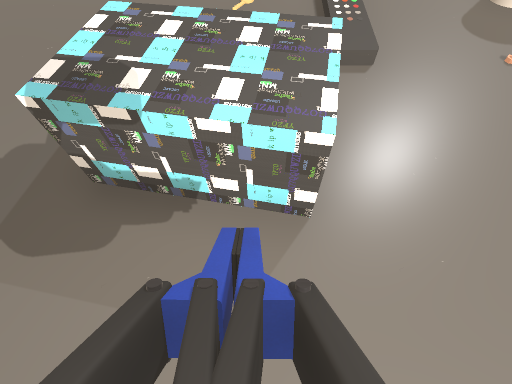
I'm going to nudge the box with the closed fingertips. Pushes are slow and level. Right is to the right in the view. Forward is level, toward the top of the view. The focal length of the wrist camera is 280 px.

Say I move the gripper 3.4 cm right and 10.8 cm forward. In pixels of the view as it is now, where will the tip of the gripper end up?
[296, 94]

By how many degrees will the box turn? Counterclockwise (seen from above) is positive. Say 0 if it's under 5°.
23
